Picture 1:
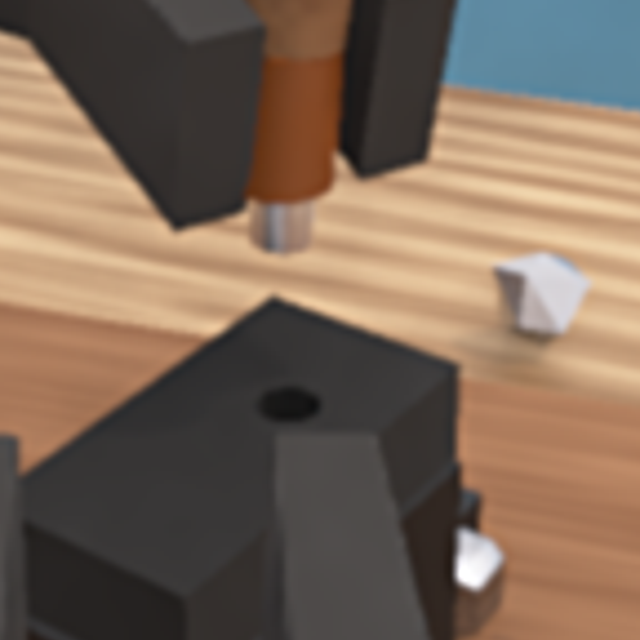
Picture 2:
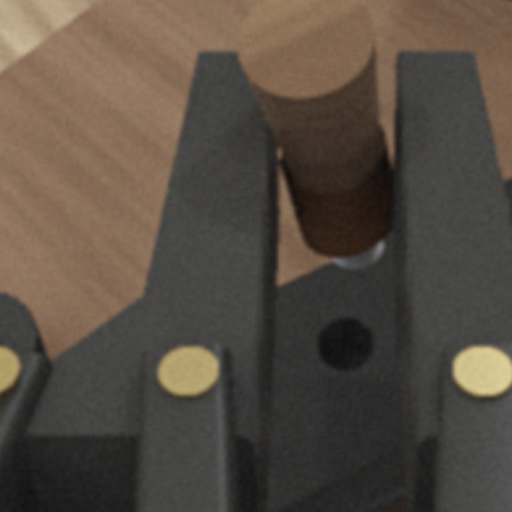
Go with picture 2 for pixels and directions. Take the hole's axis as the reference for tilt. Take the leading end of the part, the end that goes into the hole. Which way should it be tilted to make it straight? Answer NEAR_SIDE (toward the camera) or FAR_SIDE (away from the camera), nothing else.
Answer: NEAR_SIDE
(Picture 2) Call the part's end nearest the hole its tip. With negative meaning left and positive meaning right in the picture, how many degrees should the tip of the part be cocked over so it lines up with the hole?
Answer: -5.6°
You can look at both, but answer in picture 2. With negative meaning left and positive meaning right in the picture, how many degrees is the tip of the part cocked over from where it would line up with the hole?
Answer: 5.6°
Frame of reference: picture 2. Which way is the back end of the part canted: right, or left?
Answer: It's canted left.
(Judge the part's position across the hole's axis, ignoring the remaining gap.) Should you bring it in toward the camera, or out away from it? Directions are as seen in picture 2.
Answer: In toward the camera
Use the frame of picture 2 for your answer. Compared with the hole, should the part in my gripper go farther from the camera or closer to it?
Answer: It should go closer to the camera.
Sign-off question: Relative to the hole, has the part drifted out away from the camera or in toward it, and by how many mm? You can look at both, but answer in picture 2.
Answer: Out away from the camera, 1.6 mm
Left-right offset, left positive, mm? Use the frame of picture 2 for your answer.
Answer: -1.7 mm
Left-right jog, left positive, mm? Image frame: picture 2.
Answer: 1.7 mm
